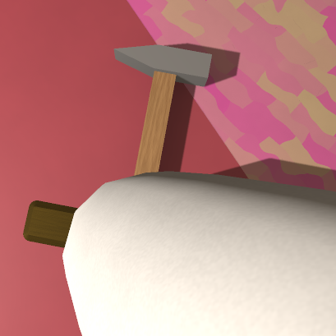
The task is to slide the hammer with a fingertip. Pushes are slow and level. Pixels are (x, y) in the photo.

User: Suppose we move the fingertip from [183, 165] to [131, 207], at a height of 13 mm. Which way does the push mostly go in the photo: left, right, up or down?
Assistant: left

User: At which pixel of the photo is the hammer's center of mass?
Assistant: [168, 71]

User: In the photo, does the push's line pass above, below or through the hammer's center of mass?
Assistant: Below it

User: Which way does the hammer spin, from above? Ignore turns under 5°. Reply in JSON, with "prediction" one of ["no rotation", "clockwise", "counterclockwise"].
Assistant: {"prediction": "clockwise"}
